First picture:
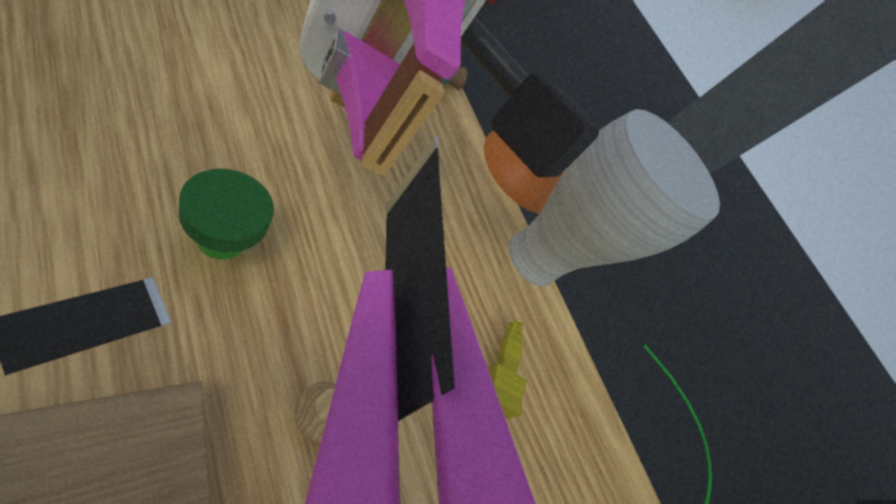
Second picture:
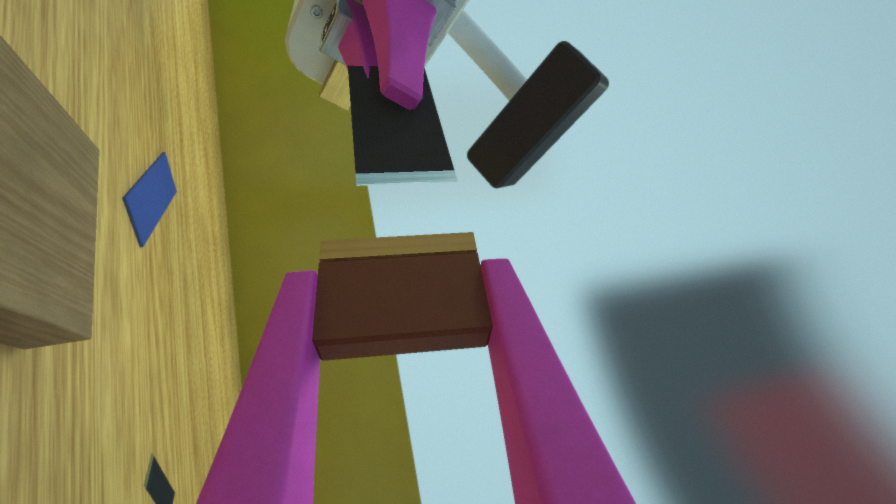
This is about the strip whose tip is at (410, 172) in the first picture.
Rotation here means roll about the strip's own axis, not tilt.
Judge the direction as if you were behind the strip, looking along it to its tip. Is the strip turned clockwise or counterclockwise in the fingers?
Clockwise
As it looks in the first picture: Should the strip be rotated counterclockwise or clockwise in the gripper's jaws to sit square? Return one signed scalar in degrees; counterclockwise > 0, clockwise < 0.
30
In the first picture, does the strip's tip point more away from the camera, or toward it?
Away
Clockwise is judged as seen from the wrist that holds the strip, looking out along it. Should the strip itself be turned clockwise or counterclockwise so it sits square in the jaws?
Counterclockwise
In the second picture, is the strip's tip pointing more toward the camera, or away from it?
Toward
